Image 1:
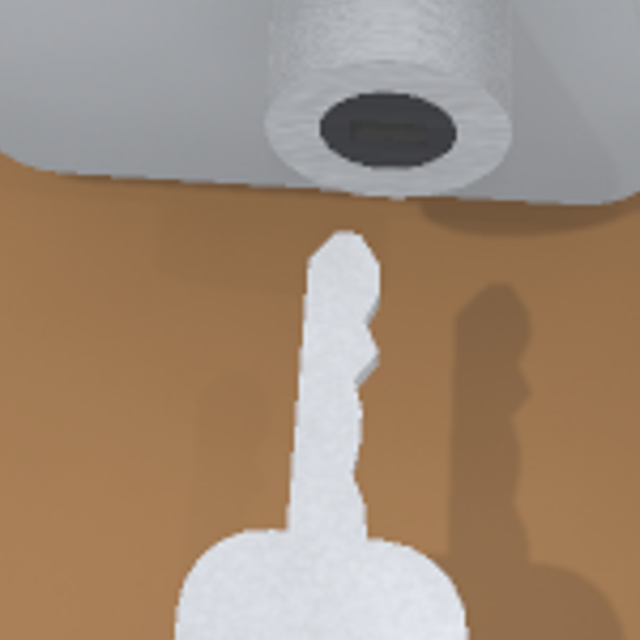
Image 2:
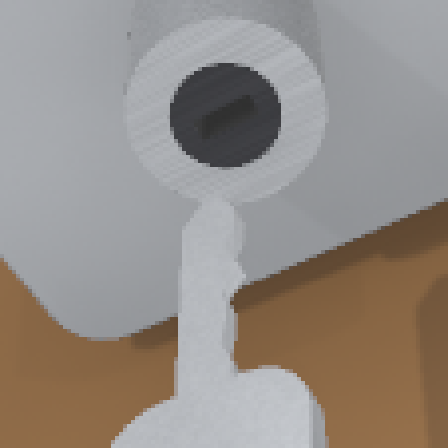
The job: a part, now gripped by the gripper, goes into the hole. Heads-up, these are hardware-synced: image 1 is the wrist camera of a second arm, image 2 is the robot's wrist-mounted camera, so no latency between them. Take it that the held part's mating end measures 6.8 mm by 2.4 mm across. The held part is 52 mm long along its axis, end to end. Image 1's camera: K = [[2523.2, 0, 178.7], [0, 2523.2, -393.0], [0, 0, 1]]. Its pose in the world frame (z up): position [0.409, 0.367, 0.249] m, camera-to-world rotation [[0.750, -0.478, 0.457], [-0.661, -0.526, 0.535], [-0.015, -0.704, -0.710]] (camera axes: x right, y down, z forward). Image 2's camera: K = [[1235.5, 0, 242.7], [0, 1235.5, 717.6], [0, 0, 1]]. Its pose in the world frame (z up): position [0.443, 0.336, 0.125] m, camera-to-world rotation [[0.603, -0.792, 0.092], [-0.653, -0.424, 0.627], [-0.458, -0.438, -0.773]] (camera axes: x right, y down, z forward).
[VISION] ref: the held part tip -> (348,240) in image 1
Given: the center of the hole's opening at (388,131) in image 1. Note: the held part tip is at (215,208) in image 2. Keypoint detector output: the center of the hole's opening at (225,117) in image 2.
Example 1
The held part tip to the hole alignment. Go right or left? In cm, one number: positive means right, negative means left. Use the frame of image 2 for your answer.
0.1
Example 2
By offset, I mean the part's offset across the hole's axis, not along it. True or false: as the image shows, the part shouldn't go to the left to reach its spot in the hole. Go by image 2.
True
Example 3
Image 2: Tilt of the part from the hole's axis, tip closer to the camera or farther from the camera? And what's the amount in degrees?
closer, 1 deg
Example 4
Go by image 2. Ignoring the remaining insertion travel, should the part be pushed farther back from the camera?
No.
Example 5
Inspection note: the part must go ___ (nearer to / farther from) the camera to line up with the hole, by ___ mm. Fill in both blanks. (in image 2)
Nearer to, 5 mm
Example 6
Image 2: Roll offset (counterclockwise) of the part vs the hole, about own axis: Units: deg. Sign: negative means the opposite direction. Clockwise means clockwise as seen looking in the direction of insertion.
0
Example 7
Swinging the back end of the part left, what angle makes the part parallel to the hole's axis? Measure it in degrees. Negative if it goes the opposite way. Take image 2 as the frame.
-1
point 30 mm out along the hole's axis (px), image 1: (380,432)
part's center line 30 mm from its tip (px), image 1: (326,556)
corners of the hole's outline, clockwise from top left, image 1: (350,120), (427,125), (425,141), (349,137)
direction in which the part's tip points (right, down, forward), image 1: [0.11, -0.71, 0.70]
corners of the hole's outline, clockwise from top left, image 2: (192,121), (248,93), (259,113), (204,140)
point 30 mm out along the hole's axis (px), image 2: (229,300)
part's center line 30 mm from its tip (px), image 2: (210,406)
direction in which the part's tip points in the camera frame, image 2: [0.01, -0.87, 0.49]
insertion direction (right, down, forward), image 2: [-0.02, -0.86, 0.50]
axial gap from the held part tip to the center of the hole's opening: 1.0 cm
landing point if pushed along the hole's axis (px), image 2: (214,153)
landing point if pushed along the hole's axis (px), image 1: (351,148)
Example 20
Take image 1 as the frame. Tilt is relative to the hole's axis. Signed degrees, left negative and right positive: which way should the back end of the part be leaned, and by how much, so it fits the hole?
+2°
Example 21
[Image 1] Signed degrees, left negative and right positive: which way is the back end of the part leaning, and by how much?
-2°
